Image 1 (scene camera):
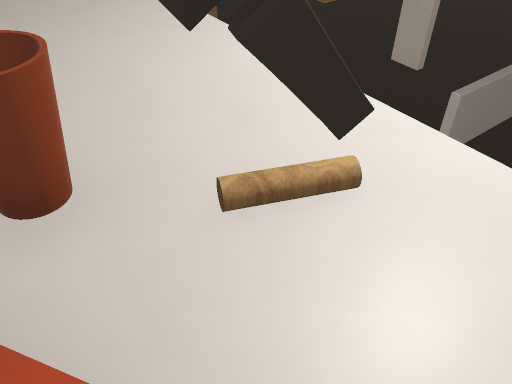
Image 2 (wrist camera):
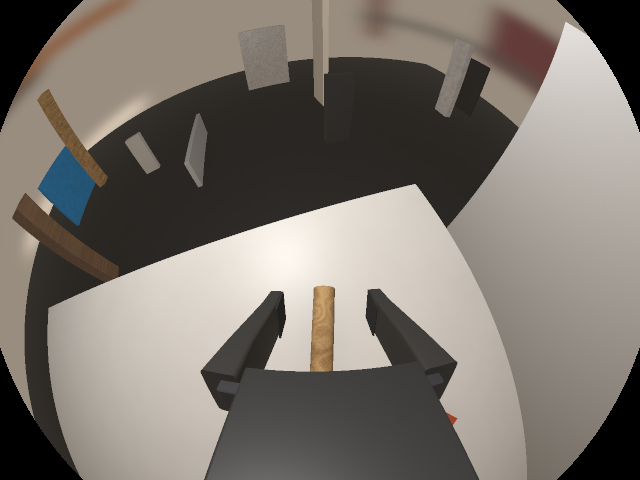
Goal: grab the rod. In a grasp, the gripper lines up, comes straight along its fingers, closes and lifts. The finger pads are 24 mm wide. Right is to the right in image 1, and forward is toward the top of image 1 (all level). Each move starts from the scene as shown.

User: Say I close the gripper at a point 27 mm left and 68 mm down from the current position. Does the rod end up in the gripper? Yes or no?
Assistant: Yes

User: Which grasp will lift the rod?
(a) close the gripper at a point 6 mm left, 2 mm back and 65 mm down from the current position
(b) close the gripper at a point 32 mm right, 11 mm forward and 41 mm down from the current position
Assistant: (a)

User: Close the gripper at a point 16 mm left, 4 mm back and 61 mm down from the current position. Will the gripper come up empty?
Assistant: No.
